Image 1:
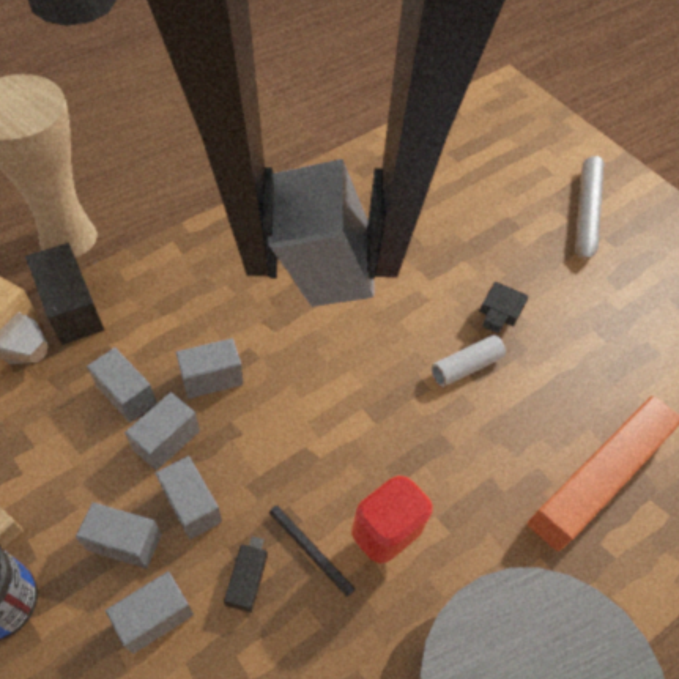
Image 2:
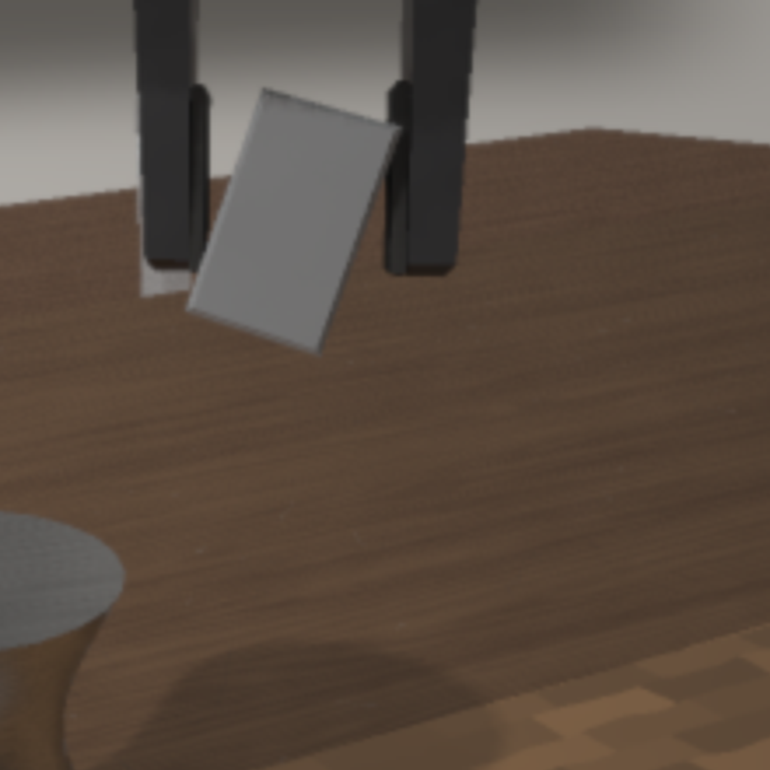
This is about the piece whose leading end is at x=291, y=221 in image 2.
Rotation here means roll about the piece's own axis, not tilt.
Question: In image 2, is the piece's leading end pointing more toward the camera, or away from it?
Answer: toward
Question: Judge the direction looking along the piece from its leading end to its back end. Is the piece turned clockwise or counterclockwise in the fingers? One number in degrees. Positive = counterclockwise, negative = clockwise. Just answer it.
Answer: -18
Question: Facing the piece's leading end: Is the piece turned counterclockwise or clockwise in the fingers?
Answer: clockwise
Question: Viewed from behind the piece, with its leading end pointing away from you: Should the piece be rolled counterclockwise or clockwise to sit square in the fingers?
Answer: clockwise
